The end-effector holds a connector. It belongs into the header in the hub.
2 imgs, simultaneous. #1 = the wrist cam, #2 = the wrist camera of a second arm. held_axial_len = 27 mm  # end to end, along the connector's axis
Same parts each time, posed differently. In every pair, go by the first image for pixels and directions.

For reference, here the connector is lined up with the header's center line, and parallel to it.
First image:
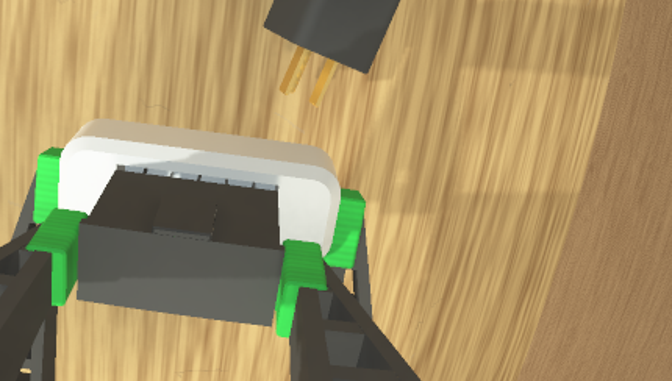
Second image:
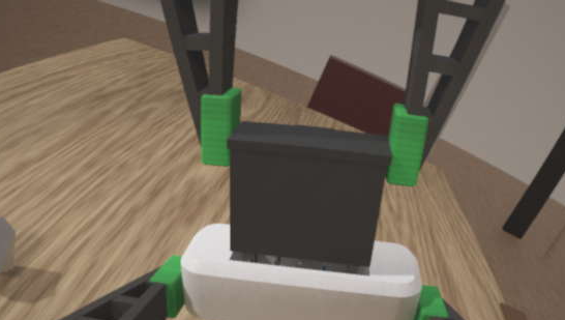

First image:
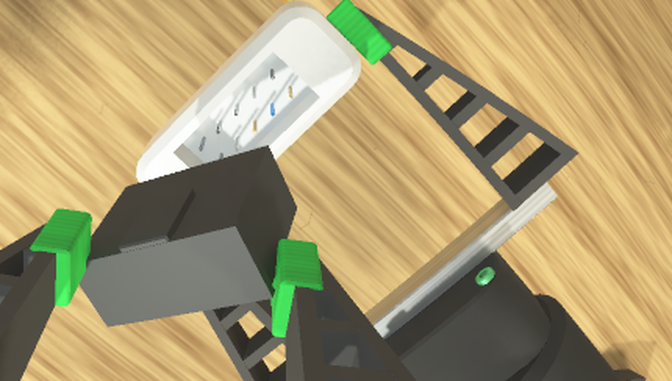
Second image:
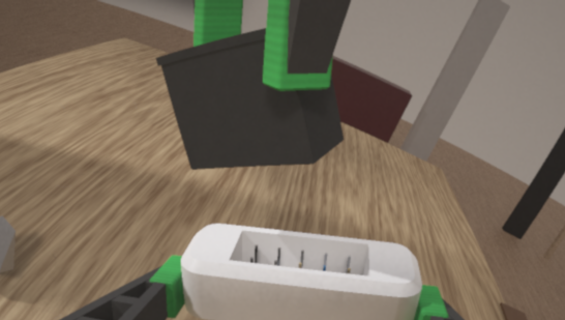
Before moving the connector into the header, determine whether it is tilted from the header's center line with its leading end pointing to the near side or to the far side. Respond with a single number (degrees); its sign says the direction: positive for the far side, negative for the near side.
-13
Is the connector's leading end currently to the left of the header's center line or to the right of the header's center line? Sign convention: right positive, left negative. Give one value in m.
-0.005
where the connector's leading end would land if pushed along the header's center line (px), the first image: [217, 156]
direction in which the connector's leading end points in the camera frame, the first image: [0.25, -0.53, 0.81]
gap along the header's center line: 0.024 m

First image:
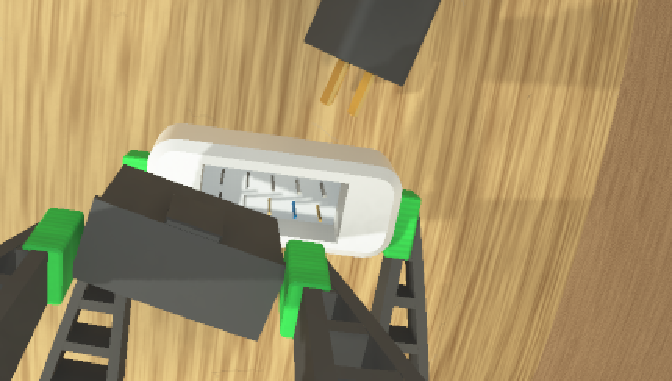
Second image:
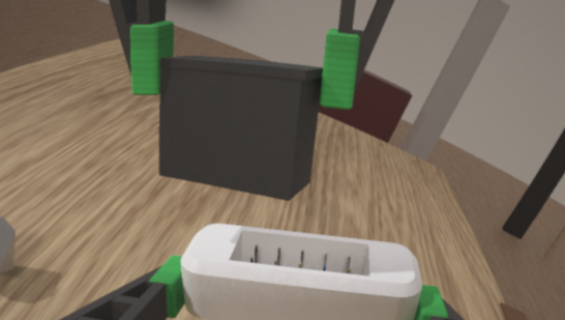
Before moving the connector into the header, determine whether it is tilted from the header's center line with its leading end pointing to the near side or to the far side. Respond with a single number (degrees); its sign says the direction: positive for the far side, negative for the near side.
5
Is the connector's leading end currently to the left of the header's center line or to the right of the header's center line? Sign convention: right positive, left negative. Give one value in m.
-0.017
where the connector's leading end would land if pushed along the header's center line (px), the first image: [196, 192]
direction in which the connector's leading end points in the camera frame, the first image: [0.02, -0.27, 0.96]
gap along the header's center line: 0.017 m

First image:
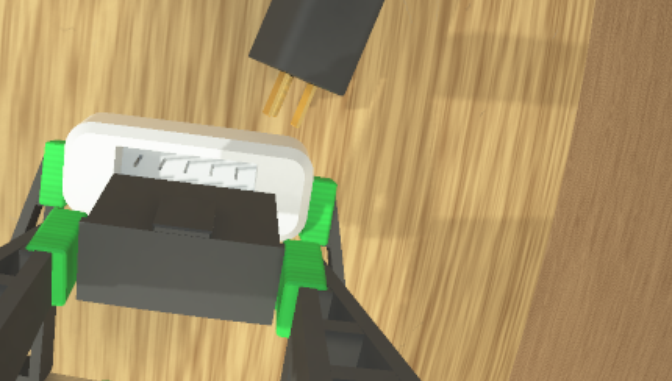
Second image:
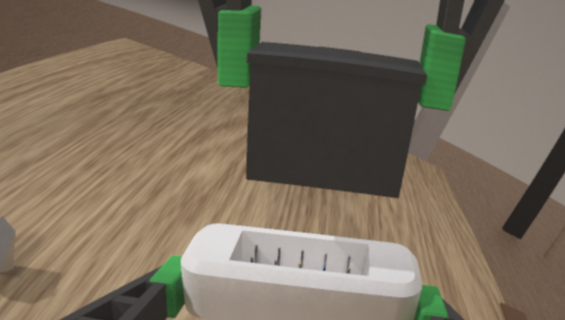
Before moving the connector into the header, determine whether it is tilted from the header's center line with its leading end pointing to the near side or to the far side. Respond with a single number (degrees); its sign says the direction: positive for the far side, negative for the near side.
-3
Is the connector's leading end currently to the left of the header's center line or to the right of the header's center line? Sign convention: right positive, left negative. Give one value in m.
0.004
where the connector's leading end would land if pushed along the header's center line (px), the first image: [198, 188]
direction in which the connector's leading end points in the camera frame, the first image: [0.03, -0.33, 0.94]
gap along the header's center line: 0.021 m
